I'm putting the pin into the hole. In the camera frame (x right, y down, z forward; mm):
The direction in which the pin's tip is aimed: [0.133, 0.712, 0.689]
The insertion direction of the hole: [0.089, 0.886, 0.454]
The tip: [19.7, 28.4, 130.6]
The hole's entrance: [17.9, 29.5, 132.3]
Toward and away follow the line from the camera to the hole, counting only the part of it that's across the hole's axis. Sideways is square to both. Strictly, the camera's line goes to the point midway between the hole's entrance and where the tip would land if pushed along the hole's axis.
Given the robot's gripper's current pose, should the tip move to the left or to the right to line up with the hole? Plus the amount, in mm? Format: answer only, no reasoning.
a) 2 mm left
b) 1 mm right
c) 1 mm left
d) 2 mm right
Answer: a
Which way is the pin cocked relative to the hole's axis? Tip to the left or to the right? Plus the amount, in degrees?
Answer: Right, 1 degree
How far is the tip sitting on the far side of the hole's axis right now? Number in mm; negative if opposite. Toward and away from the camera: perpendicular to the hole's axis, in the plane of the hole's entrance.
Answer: -1
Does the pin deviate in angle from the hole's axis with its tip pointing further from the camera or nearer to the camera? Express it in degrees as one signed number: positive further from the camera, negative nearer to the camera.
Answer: 17
